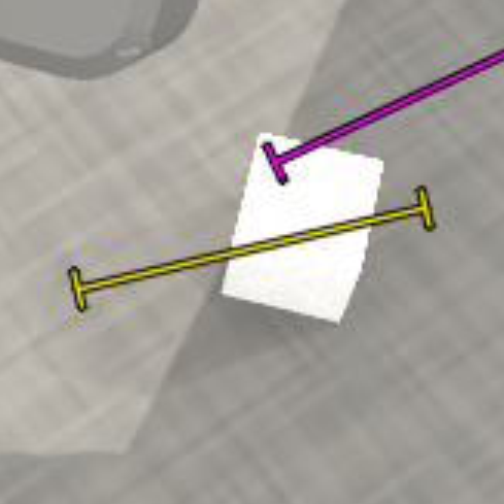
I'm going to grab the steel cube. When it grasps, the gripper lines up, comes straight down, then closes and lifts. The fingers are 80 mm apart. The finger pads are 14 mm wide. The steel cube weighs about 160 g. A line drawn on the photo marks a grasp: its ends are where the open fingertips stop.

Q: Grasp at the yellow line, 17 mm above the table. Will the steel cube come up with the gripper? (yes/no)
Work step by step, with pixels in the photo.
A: Open fingertips: (78, 289) and (425, 208)
Way in: clear.
The fingers overlap it by 10 mm from their tips.
Width at the pads: 32 mm
Once gripped, the pads press on it about 10° from head-on.
Weight: about 160 g
Center of mass: (300, 229), 4 mm horizontally from the middle of where it's gripped
The pads can hold that.
Answer: yes
